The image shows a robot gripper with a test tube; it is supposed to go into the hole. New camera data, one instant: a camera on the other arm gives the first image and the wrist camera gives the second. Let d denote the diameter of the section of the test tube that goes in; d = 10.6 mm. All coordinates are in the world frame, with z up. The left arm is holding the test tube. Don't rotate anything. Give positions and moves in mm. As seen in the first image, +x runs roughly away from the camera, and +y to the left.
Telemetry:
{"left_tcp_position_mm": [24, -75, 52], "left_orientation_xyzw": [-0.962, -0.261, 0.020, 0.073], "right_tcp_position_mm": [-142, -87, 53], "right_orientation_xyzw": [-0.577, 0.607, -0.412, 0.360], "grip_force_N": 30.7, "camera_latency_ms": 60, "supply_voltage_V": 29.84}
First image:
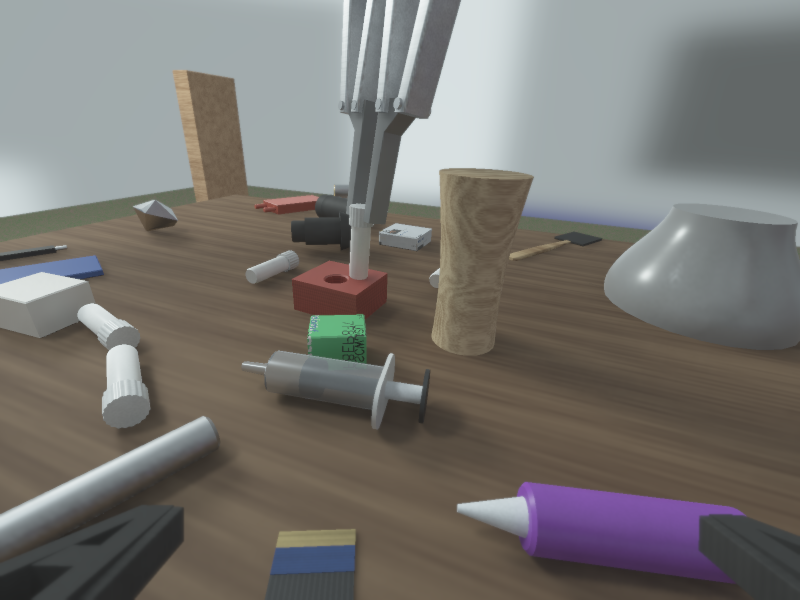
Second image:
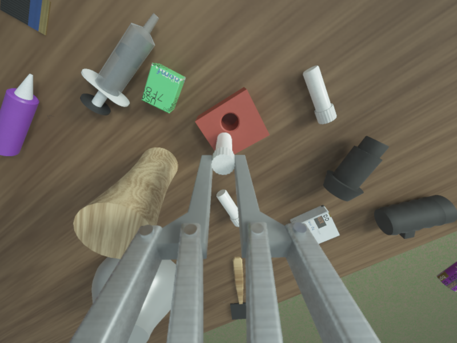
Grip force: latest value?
30.7 N
